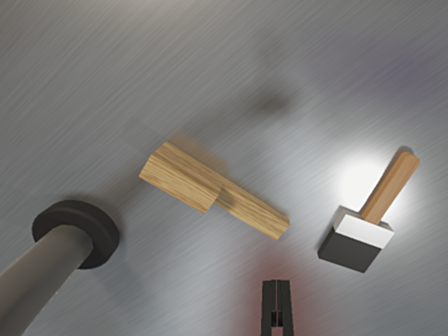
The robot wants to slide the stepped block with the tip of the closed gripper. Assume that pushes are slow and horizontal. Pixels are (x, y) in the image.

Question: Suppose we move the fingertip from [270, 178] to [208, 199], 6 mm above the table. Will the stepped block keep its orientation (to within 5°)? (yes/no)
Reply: no
